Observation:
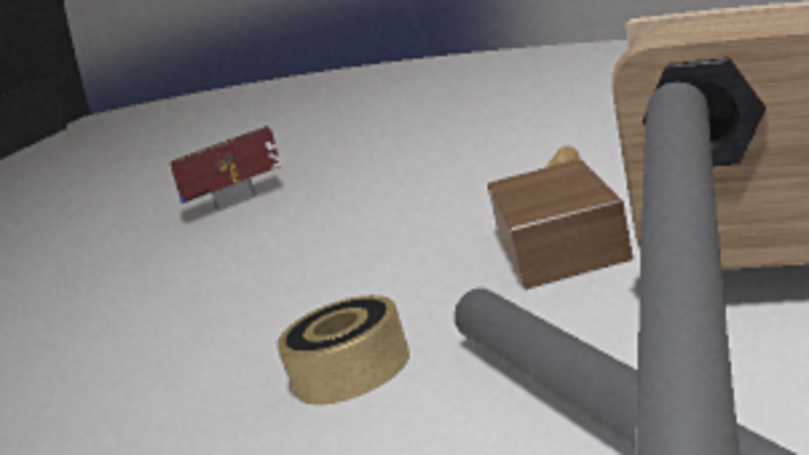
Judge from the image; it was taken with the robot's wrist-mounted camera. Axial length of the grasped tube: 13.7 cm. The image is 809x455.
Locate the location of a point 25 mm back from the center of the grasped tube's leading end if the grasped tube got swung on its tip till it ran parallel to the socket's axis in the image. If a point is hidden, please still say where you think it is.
(656, 138)
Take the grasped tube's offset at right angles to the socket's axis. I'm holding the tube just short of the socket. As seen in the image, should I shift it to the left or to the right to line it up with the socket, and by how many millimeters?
To the right, 5.6 mm
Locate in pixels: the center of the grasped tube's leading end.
(677, 110)
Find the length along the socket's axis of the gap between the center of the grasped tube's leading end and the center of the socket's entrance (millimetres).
2.4 mm
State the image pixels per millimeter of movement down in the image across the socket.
4.0
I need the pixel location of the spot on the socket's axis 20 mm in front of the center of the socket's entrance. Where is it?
(689, 138)
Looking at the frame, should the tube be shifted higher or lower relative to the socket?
Lower
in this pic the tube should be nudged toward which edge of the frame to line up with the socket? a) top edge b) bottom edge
b
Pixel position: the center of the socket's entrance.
(702, 116)
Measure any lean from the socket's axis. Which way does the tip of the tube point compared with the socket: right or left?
Left
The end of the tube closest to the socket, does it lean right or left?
It leans left.
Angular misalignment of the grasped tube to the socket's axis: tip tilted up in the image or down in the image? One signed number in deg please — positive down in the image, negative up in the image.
-11
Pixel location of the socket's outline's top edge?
(701, 85)
